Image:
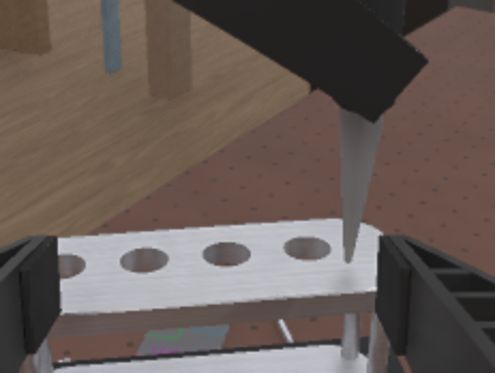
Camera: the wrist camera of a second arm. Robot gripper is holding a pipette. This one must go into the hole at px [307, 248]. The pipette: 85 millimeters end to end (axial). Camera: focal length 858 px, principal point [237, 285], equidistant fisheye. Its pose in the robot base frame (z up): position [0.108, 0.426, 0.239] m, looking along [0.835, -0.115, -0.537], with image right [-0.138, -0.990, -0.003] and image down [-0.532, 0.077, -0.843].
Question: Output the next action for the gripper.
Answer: Tilt the pipette's back end 5.5° further from the camera, pivoting on its leading end. Move the pipette 9.6 mm to the left and 7.8 mm further from the camera. Then guide it straight in.
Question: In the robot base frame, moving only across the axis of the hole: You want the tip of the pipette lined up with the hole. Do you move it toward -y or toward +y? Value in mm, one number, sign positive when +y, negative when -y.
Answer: 7.3
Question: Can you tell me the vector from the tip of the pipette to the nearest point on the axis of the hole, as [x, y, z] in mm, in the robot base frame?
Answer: [10.0, 7.3, 0.0]
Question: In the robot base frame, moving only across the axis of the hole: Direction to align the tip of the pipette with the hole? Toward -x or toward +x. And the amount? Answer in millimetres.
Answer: +x, 10.0 mm
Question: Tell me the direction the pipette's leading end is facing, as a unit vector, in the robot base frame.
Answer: [0.10, 0.00, -1.00]
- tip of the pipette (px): [347, 260]
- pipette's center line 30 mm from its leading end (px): [359, 145]
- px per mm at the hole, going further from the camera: 2.1
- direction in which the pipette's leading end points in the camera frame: [-0.01, 0.79, 0.62]
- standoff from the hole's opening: 1.9 mm
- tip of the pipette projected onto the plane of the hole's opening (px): [347, 267]
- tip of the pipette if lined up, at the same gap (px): [307, 241]
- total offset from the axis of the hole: 12.4 mm
